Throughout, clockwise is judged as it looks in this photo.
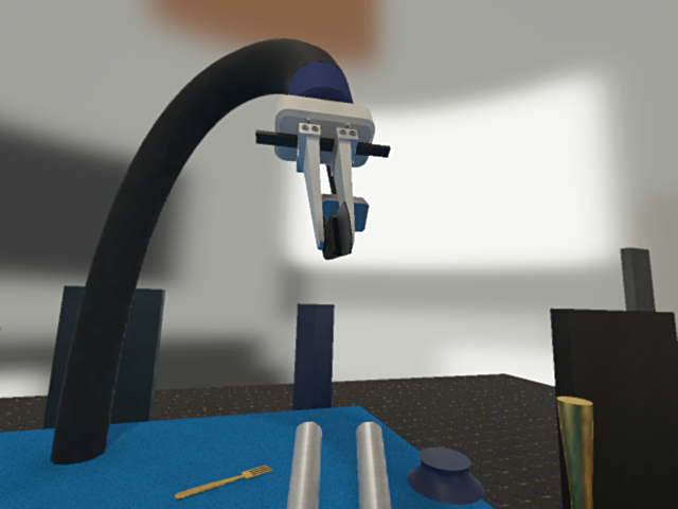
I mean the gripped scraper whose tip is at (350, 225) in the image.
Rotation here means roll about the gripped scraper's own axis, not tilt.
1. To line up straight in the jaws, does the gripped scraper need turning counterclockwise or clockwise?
Clockwise
